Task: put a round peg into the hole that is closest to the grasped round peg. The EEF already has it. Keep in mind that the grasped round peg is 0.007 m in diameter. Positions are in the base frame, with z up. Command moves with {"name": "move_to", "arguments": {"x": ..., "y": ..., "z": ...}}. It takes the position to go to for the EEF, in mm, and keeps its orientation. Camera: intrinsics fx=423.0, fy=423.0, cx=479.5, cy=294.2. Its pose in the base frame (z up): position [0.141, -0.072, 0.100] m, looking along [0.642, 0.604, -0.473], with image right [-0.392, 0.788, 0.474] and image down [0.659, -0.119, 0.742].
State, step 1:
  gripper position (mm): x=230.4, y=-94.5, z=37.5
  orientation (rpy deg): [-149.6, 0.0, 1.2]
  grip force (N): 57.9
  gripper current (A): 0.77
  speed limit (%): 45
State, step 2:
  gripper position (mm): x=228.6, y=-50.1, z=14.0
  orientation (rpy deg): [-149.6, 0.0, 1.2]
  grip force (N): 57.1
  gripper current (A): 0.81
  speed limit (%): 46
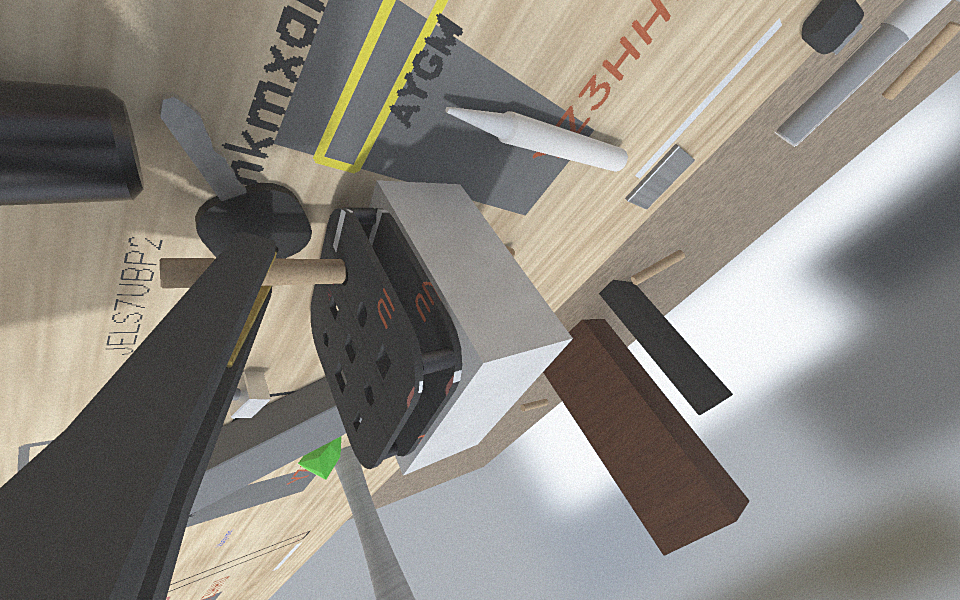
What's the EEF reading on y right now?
-50.1 mm
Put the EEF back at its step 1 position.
{"name": "move_to", "arguments": {"x": 230.4, "y": -94.5, "z": 37.5}}
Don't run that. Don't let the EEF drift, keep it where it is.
{"name": "move_to", "arguments": {"x": 228.6, "y": -50.1, "z": 14.0}}
